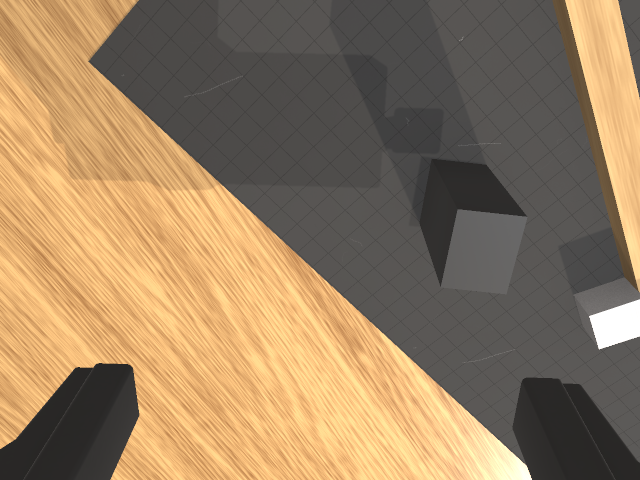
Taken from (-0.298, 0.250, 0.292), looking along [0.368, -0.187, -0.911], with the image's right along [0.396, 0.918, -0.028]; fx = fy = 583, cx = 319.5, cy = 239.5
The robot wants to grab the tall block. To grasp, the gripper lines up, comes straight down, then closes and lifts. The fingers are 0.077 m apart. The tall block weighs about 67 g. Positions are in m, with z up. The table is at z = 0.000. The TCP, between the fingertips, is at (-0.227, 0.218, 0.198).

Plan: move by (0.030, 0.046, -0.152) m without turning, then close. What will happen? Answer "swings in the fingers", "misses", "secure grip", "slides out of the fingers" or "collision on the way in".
secure grip
